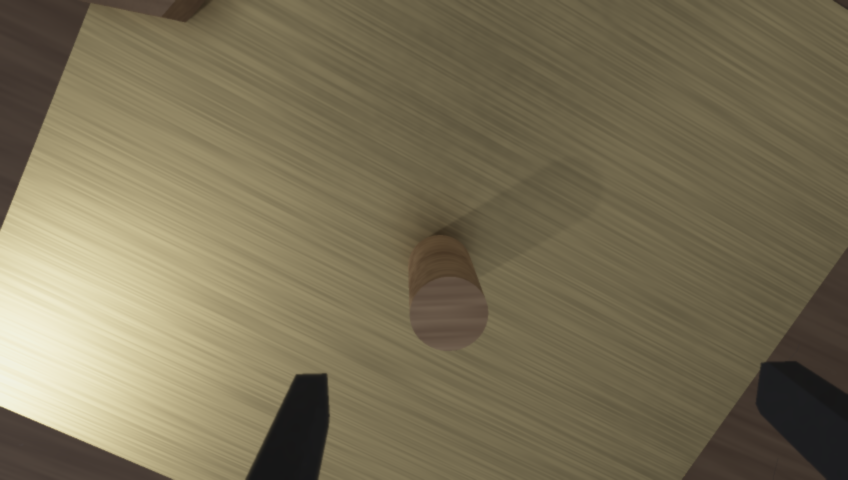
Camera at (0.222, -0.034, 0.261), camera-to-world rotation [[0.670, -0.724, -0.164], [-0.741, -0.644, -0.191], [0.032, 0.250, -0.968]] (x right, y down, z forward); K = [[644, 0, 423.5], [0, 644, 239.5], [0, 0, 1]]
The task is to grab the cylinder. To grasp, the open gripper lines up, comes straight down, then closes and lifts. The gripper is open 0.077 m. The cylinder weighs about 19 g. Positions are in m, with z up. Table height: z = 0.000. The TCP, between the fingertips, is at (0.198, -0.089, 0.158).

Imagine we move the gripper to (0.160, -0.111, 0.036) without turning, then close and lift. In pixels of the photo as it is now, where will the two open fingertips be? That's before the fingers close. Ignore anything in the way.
(342, 342) and (546, 337)

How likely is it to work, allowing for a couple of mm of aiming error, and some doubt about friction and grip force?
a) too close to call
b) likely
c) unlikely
c

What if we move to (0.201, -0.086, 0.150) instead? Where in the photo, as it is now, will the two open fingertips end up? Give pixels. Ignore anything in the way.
(330, 356) and (735, 346)

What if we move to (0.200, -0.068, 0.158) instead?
(238, 315) and (686, 304)

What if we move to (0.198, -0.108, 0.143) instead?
(404, 417) and (777, 407)

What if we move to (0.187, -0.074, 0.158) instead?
(216, 387) and (652, 375)

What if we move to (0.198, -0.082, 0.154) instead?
(298, 359) and (720, 348)

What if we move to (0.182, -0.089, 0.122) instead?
(299, 371) and (624, 362)
